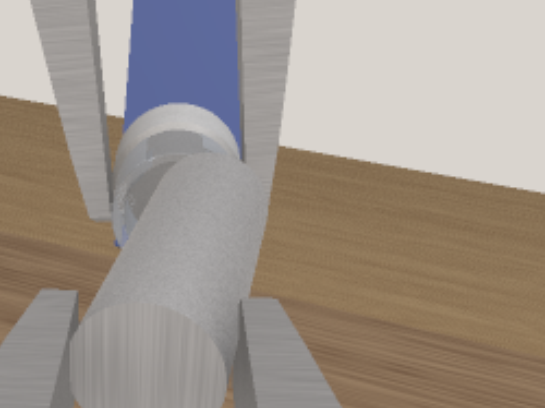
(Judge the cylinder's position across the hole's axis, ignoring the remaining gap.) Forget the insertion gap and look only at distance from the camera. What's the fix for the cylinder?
Move it away from the camera.
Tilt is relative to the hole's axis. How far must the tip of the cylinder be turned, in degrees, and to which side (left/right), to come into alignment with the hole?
10 degrees, left
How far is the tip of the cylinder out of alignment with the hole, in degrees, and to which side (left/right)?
10 degrees, right
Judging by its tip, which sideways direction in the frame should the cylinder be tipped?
Left
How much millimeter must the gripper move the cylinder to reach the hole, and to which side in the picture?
8 mm to the left
